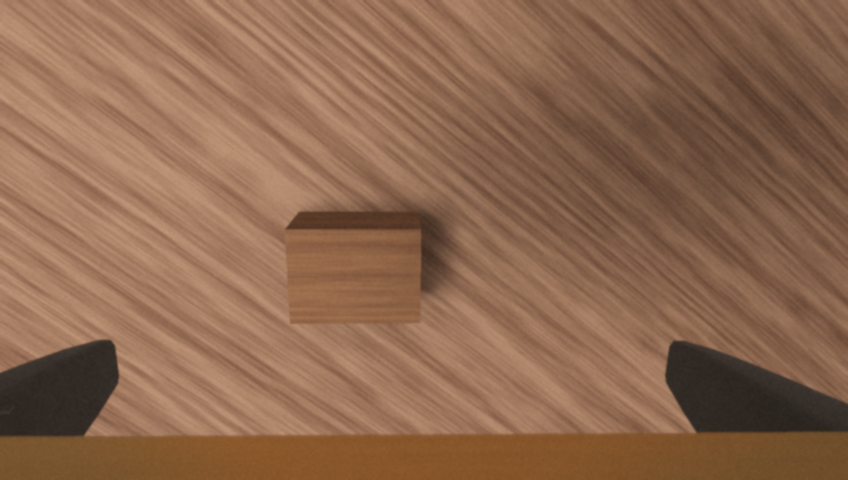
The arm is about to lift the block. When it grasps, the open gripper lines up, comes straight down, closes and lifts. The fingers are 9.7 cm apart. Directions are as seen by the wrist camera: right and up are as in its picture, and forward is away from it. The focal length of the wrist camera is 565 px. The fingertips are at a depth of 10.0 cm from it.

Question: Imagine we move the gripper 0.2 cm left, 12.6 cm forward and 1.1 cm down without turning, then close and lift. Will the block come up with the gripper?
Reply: No.
